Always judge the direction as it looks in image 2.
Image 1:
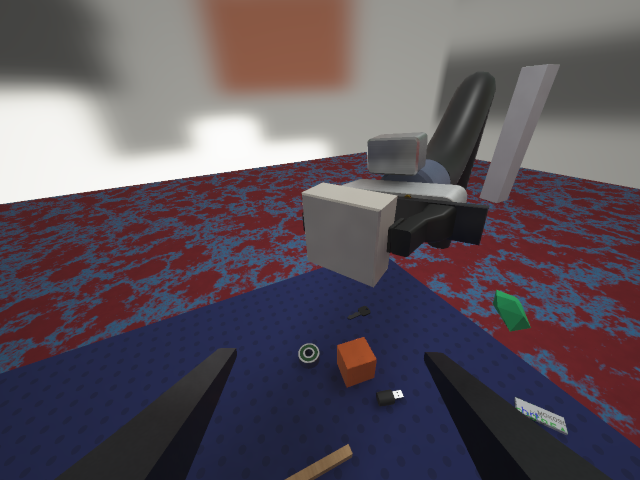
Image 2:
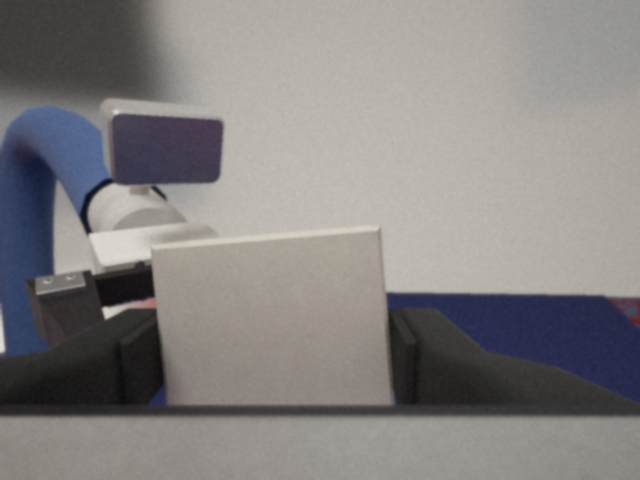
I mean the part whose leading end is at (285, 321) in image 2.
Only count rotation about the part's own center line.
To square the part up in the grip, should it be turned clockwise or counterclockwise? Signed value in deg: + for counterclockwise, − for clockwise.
-5

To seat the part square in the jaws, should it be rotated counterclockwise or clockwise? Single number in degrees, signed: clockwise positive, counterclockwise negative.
5

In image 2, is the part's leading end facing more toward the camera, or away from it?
Away
